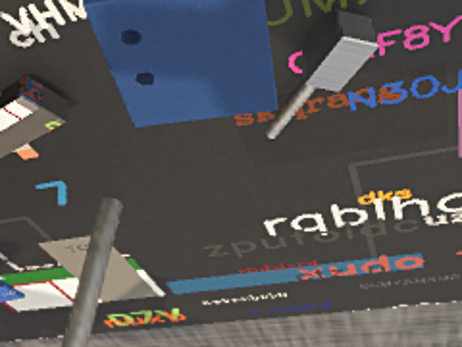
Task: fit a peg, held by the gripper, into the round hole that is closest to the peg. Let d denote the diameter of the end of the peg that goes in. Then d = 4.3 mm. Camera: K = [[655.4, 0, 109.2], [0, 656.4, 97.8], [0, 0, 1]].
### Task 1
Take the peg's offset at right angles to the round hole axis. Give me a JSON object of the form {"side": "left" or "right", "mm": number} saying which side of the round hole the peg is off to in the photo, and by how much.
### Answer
{"side": "left", "mm": 2.4}
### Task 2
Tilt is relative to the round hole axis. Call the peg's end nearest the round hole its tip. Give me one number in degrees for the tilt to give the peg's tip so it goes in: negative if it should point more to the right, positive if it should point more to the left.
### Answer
+10°
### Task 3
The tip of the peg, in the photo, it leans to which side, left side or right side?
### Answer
right
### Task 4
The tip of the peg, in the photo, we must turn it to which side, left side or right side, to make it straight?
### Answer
left
